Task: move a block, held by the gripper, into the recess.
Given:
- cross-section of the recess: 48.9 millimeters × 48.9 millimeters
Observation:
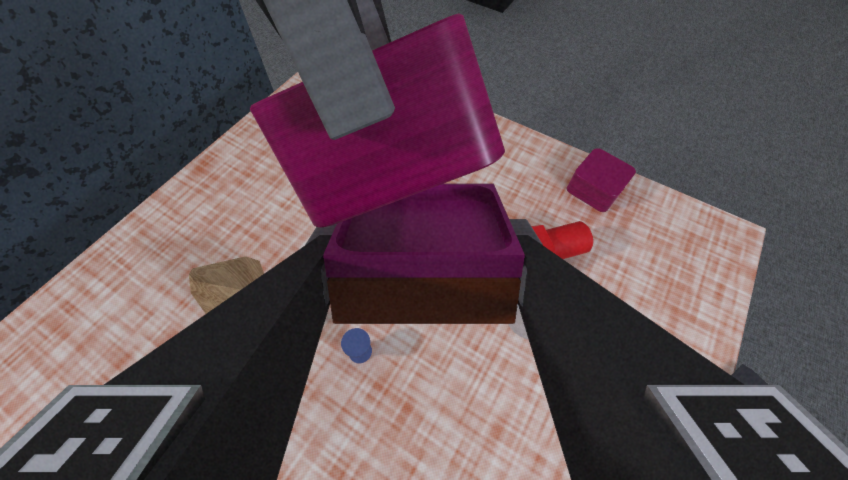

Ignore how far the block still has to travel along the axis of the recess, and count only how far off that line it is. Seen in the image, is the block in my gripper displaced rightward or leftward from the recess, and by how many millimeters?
Leftward, 4 mm
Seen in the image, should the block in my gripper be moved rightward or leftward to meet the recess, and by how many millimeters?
Rightward, 4 mm
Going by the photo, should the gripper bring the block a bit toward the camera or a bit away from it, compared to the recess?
A bit away from the camera, 12 mm.
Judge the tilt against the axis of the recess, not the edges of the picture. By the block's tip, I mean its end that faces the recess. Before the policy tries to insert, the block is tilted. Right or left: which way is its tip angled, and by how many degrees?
Right, 21 degrees
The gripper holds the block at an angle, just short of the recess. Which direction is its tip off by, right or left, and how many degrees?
Right, 21 degrees
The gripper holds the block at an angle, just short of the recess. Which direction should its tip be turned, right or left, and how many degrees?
Left, 21 degrees
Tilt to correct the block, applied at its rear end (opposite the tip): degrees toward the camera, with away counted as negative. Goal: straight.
4°
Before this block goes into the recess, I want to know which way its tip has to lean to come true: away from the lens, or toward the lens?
Away from the lens
